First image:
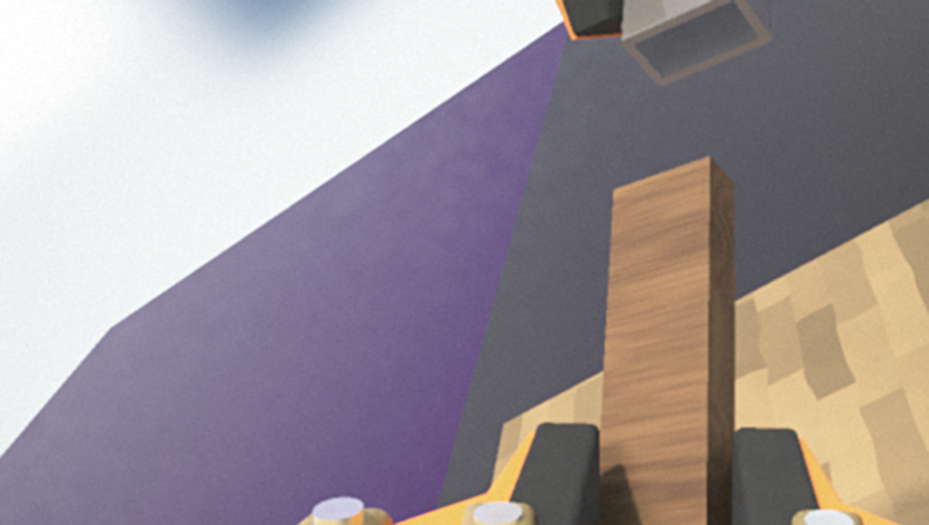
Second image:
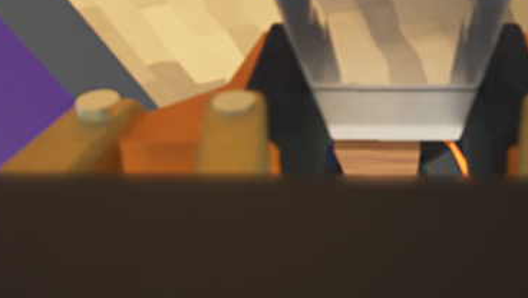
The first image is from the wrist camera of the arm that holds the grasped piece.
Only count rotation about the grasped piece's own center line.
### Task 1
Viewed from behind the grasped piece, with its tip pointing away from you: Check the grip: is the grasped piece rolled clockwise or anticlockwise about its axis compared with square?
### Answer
anticlockwise
